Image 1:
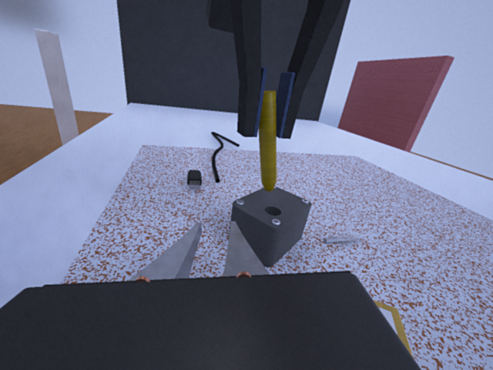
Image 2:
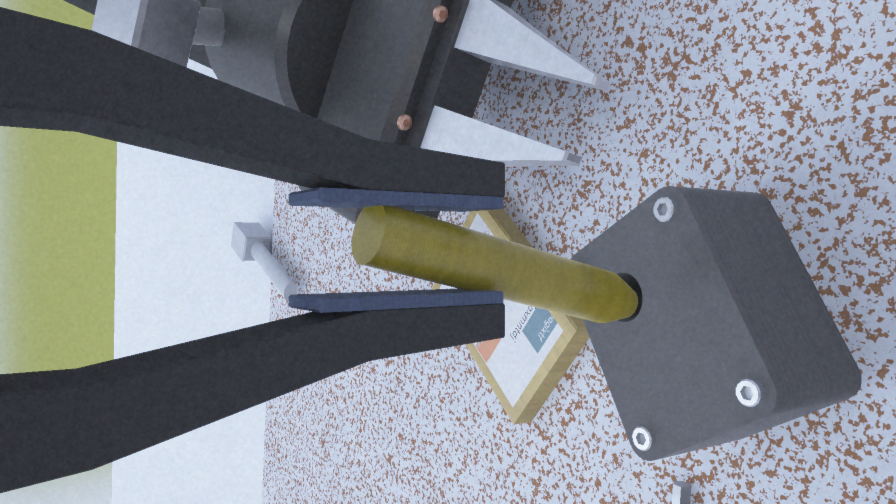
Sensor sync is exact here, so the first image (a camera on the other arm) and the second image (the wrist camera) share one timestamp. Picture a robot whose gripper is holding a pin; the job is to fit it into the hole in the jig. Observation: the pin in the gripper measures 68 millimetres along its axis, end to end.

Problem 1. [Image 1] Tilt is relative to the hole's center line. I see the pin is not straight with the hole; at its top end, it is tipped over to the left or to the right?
It is tipped to the left.
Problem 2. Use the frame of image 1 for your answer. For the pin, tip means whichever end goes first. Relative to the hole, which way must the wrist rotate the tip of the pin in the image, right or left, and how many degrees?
Left, 11 degrees
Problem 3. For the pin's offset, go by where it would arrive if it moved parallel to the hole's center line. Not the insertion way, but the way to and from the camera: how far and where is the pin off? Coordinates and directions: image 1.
10.0 mm too far from the camera
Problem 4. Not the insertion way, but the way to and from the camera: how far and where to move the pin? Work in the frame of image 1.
10.0 mm closer to the camera
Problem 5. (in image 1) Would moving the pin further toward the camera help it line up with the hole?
Yes
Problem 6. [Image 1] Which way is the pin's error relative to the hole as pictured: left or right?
Left
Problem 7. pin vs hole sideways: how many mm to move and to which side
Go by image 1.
6.1 mm, right
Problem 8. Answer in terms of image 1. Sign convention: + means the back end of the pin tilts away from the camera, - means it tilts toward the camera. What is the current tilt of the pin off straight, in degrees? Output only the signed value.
-7
